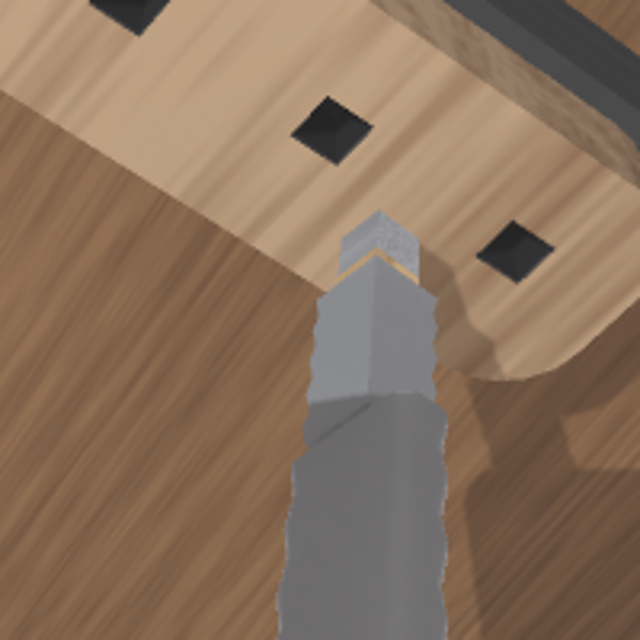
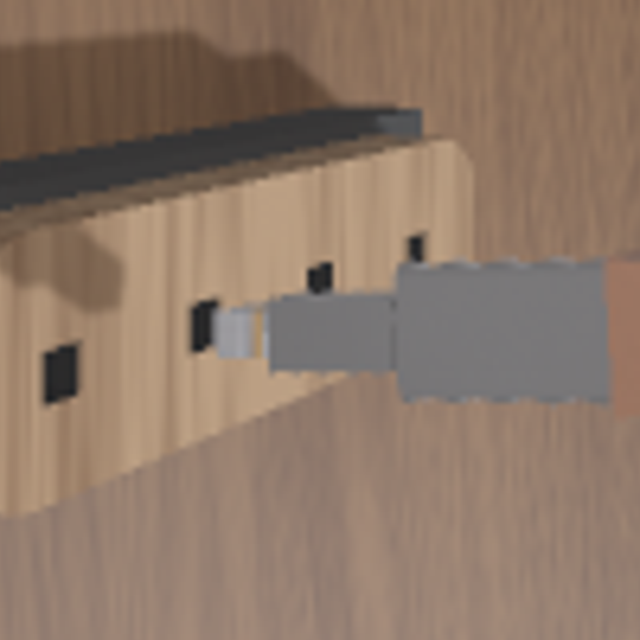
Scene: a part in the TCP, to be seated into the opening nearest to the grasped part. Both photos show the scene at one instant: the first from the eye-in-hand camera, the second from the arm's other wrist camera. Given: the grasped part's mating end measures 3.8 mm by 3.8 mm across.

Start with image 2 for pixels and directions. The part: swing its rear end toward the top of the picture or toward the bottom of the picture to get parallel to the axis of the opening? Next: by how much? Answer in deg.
down, 6°
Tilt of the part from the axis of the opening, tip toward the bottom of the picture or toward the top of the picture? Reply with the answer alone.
down
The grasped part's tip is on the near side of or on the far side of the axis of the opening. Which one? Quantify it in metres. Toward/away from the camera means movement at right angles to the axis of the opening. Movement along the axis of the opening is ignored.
near side, 0.0053 m
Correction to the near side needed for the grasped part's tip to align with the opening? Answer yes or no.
no
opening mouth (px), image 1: (332, 131)
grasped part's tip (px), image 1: (380, 237)
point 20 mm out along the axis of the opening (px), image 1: (332, 323)
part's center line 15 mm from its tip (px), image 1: (370, 411)
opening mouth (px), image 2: (205, 325)
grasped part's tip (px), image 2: (229, 331)
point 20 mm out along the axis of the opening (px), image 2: (401, 350)
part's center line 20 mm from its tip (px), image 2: (437, 331)
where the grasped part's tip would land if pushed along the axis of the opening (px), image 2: (165, 323)
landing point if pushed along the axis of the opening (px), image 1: (377, 179)
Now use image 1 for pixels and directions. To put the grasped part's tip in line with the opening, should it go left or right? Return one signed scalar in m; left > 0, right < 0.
0.0032
